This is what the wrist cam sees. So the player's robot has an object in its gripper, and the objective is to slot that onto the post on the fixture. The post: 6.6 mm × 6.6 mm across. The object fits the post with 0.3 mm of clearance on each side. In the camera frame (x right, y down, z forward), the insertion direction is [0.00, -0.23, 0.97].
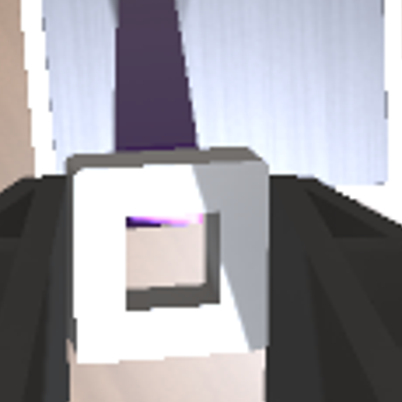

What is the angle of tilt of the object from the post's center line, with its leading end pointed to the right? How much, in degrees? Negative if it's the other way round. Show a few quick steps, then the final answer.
Leading end at (159, 241)
10 mm back along its center line: (188, 283)
If it were straight, that would be at (162, 294)
The difference has a component of 27.5 px to the right
At about 14.4 px/mm, that's 27.5 / 14.4 = 1.9 mm
Its back end leans asin(1.9 / 10) = 11° that way, so its leading end points to the left
Answer: -11

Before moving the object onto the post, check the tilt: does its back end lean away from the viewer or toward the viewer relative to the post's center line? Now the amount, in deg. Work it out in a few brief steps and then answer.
Leading end at (159, 241)
10 mm back along its center line: (188, 283)
If it were straight, that would be at (162, 294)
The difference has a component of 8.0 px toward the viewer
At about 13.46 px/mm, that's 8.0 / 13.46 = 0.6 mm
Its back end leans asin(0.6 / 10) = 3° that way, so its leading end points away from the viewer
Answer: toward, 3 deg

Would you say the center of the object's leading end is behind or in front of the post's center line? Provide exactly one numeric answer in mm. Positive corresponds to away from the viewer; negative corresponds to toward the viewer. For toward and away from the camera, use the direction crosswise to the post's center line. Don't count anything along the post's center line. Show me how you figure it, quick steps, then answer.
Leading end at (159, 241), post at (158, 186)
Gap along the axis ≈ 2.8 mm
Pushed straight on, it lands at (158, 228)
Its miss has a component of 42.6 px away from the viewer
Scale that way ≈ 12.23 px/mm
Offset = 42.6 / 12.23 = 3.5 mm
Answer: +3.5

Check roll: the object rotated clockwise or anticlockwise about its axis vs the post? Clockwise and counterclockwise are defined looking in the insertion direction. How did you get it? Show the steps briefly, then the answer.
Across its leading end, its midline runs from (65, 247) to (250, 236)
Matched to the post, that would run from (65, 254) to (250, 229)
So it's rolled about 4° clockwise
Answer: clockwise

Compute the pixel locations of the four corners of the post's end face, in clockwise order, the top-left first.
(112, 148), (198, 142), (203, 223), (119, 229)
